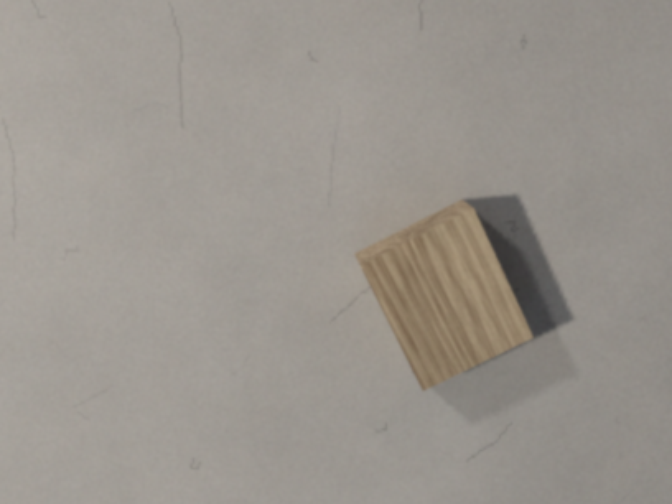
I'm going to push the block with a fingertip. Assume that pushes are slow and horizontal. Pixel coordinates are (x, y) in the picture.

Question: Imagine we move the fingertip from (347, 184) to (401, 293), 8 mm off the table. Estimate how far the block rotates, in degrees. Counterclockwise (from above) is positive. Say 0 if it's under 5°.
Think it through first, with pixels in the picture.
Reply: In the picture, it goes mostly down.
The center of mass is at (442, 294).
The push's line passes left of the center of mass.
Pushing down, left of the center of mass, turns it counterclockwise.
Answer: 31
